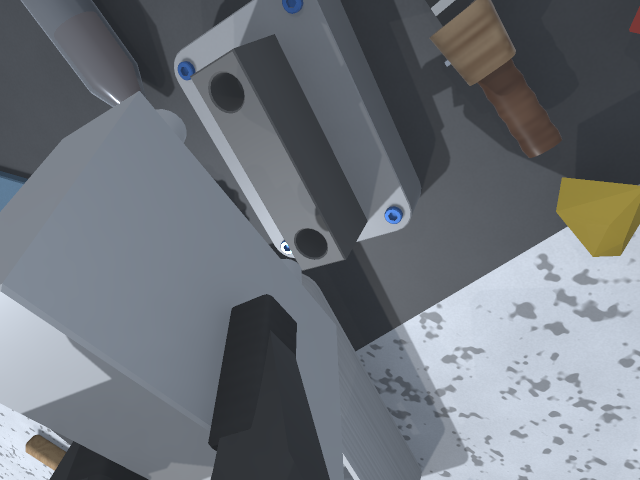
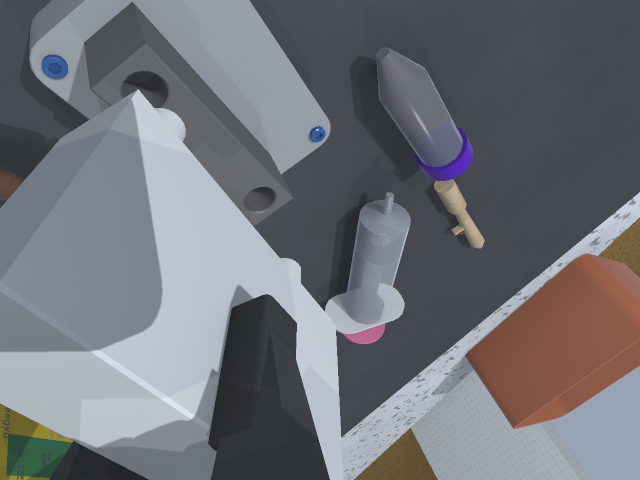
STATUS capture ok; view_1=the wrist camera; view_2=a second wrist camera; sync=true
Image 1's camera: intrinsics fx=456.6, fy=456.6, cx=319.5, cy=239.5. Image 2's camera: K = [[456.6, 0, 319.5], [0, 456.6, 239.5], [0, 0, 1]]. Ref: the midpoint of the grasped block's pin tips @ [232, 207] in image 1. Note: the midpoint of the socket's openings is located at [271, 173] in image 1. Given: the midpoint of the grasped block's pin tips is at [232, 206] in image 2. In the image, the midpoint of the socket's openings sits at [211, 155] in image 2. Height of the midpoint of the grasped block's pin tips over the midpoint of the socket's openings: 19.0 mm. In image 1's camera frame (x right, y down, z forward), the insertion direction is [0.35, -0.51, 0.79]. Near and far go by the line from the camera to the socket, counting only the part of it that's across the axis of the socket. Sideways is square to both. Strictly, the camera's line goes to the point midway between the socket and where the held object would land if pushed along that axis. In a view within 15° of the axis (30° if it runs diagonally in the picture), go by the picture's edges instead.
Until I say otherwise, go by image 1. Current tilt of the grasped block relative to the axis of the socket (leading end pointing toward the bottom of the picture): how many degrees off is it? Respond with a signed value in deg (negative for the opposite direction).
-21

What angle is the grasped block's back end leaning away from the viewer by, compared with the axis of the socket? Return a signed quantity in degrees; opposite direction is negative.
-10

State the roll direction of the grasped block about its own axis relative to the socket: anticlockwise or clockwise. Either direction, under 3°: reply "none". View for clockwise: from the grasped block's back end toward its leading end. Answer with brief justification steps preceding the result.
Across its leading end, its midline runs from [151, 110] to [293, 278]
Matched to the socket, that would run from [148, 112] to [295, 278]
So it's rolled about 1° clockwise
Answer: none

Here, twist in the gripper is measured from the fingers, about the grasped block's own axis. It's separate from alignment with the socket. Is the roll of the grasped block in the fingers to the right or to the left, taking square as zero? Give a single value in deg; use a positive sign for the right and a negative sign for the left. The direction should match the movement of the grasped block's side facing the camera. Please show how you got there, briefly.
Across its leading end, its midline runs from [151, 110] to [293, 278]
Square in the fingers, that would run from [151, 110] to [293, 278]
So it's rolled about 0°
Answer: 0
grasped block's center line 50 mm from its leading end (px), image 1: [183, 431]
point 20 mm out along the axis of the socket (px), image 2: [232, 209]
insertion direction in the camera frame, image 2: [-0.37, -0.70, 0.61]
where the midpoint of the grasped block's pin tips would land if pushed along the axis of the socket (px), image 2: [211, 155]
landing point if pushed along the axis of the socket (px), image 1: [271, 173]
